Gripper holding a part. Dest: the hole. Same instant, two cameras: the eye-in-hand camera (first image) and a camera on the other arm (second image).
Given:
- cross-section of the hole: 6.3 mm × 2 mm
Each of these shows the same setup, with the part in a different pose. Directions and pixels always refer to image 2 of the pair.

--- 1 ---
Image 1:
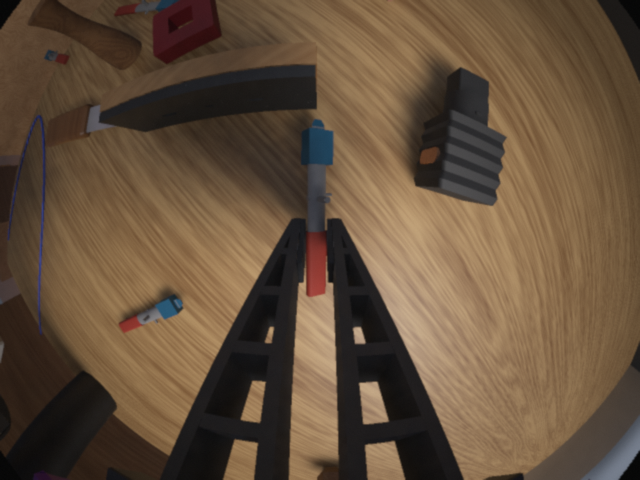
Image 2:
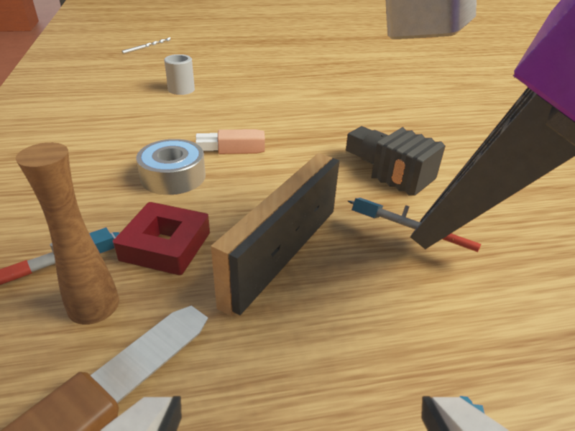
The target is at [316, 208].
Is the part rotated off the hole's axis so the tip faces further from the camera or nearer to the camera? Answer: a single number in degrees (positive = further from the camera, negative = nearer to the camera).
+1
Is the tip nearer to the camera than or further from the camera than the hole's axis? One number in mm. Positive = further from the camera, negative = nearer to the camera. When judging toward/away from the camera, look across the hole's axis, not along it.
+22.1
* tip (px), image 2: [348, 201]
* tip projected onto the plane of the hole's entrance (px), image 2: [335, 196]

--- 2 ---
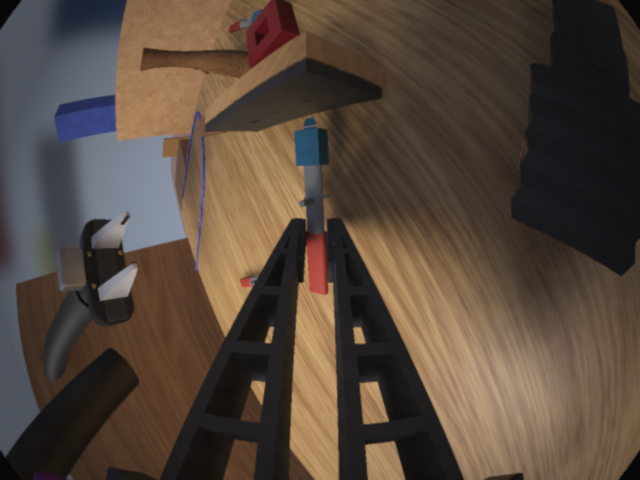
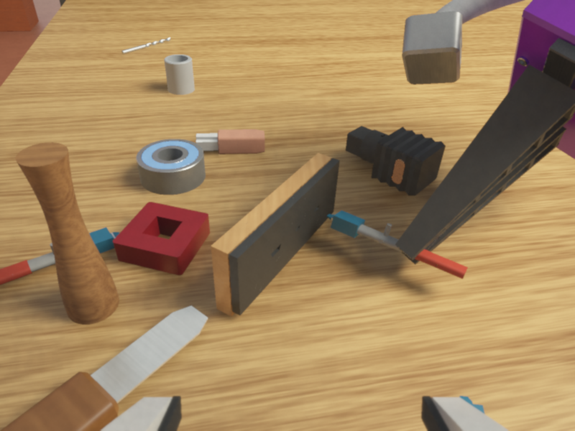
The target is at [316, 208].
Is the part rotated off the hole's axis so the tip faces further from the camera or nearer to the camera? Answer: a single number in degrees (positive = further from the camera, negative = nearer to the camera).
-1
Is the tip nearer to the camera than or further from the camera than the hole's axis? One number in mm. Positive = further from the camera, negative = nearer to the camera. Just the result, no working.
+1.8
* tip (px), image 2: [327, 215]
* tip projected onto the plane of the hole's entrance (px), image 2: [317, 211]
